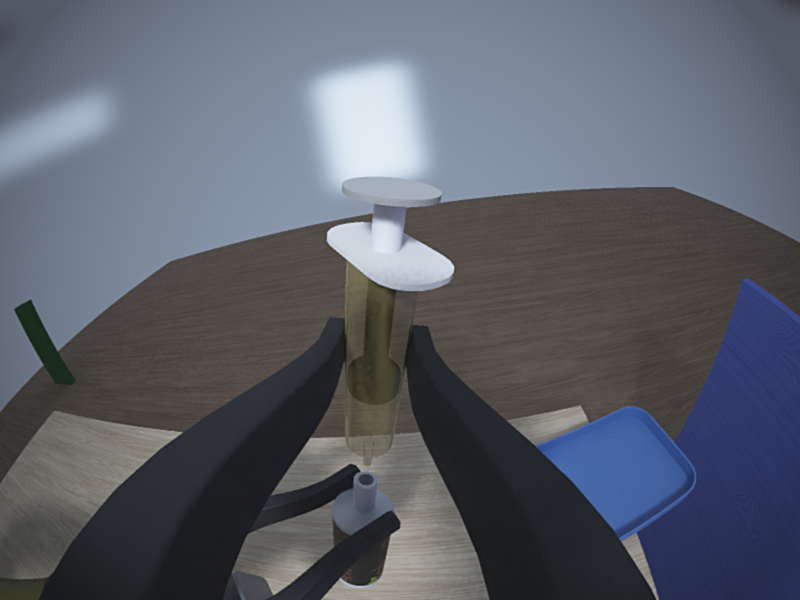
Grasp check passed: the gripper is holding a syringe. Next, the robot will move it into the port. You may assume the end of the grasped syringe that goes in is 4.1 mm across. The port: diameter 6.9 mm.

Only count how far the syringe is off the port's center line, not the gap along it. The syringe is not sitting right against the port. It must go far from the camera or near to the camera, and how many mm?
Near to the camera, by 5 mm.
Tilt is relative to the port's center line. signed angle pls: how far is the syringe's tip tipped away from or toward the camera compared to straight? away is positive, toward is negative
+14°
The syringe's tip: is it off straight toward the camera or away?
Away, by 14°.
